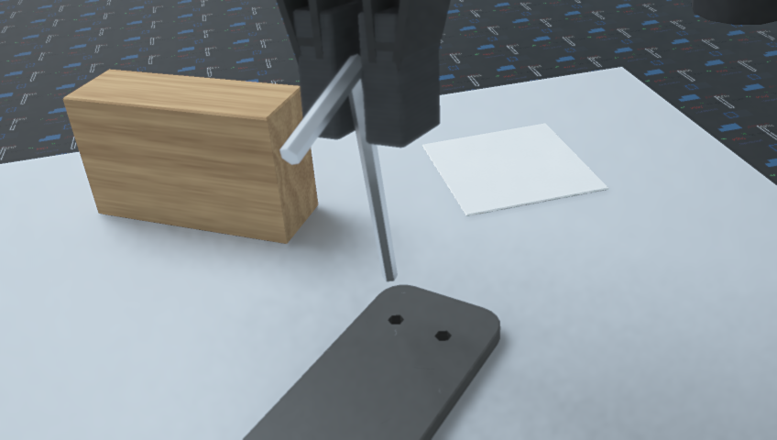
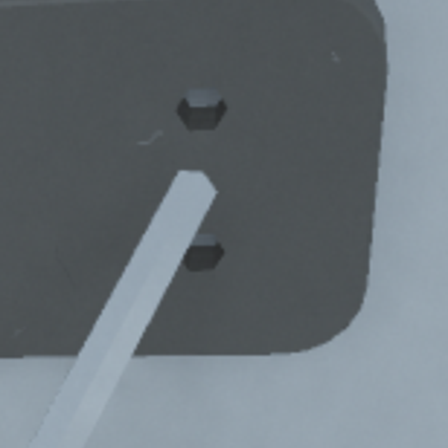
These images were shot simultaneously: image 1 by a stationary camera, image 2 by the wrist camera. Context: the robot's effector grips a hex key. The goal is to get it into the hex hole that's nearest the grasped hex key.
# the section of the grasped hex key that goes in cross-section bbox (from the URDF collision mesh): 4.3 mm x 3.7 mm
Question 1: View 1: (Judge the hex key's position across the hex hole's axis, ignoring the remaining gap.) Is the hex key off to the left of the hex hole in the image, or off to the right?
It's off to the left.
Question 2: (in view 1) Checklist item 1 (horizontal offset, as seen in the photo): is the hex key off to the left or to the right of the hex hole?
Left
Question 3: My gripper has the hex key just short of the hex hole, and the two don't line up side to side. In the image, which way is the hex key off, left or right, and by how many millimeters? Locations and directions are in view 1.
Left, 0.7 mm
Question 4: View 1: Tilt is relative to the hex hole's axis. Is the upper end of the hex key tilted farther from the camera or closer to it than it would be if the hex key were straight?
closer
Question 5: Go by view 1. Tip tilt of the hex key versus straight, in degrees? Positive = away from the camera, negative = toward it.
+18°
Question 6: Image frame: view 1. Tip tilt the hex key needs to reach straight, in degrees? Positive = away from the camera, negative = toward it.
-18°
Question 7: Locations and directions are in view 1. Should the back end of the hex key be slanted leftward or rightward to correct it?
It should be slanted rightward.
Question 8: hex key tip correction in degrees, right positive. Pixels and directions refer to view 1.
-3
